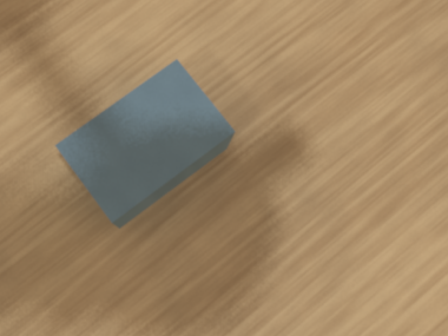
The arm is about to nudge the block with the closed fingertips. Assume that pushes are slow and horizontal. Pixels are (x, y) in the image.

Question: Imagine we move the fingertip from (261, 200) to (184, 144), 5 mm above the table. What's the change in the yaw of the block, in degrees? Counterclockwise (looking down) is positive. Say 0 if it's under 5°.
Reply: 14
